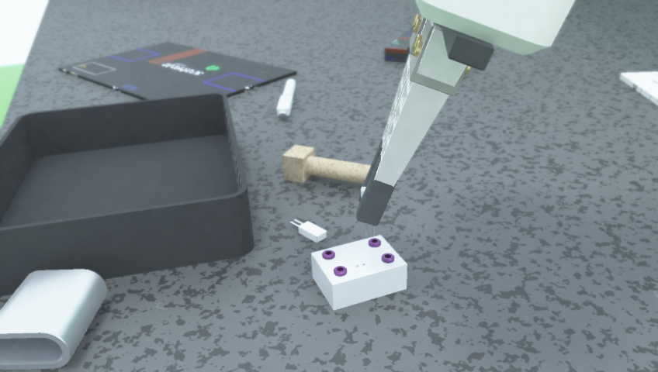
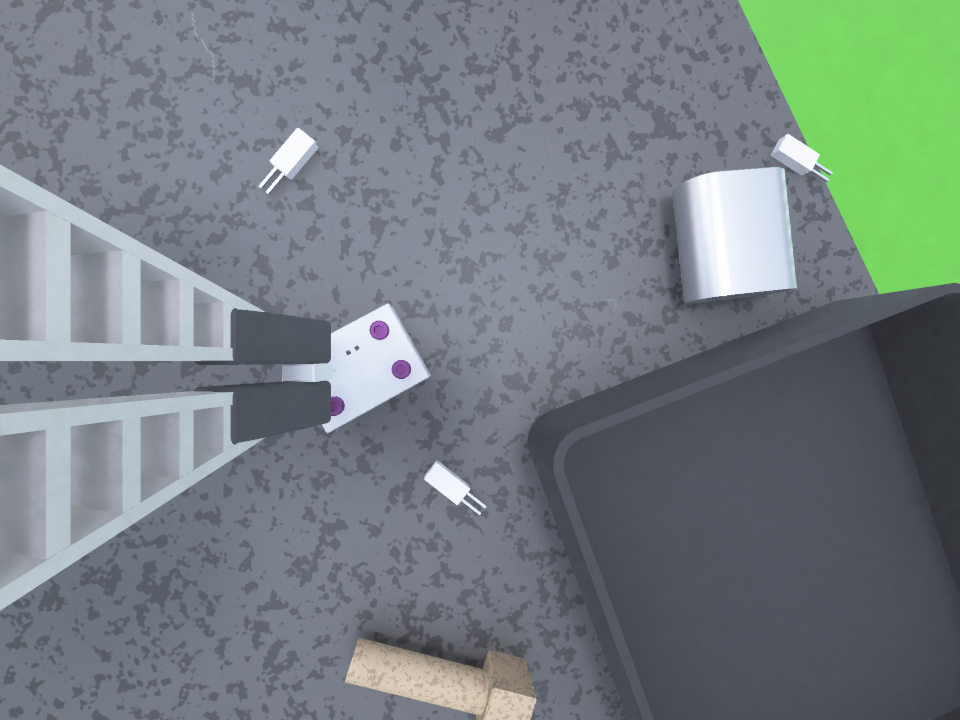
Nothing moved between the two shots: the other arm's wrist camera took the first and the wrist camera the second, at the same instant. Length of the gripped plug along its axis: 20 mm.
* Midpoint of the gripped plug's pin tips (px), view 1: (369, 235)
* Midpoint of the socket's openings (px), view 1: (360, 265)
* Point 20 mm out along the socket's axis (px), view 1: (359, 220)
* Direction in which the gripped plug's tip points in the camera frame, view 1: [0.04, 0.88, 0.47]
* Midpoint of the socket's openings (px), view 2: (352, 350)
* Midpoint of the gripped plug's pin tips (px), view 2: (328, 370)
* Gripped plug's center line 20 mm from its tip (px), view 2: (298, 373)
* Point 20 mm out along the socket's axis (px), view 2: (331, 348)
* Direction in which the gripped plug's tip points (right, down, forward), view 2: [-0.08, 0.00, 1.00]
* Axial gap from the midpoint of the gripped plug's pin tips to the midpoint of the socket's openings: 11 mm
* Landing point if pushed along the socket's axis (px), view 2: (339, 369)
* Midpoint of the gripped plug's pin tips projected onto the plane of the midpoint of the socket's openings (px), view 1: (370, 257)
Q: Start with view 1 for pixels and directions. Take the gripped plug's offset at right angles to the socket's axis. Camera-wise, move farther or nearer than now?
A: Nearer
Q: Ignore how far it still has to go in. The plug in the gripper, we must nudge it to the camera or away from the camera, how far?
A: To the camera, 5 mm.
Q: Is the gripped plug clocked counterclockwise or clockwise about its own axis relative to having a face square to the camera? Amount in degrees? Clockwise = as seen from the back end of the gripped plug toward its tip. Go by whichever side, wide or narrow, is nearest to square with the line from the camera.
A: Hard to tell from this view: somewhere between 19.0 degrees clockwise and 28.0 degrees counterclockwise. I'd look again from closer, or from another side.
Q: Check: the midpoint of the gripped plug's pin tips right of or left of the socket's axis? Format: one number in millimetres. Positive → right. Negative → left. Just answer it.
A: 4
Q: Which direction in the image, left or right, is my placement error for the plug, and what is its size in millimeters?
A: Right, 4 mm
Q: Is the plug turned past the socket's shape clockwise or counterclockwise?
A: clockwise
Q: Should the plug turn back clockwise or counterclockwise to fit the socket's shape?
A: counterclockwise
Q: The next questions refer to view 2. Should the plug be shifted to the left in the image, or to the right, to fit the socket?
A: It should be shifted to the right.
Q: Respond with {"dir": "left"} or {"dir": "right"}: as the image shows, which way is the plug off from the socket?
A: {"dir": "left"}
